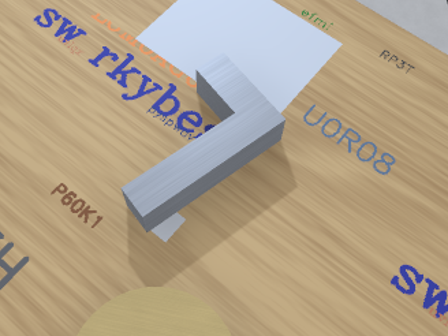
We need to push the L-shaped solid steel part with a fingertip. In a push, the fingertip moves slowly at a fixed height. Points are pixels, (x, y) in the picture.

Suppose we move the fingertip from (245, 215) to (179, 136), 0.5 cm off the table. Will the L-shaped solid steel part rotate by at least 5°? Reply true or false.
true
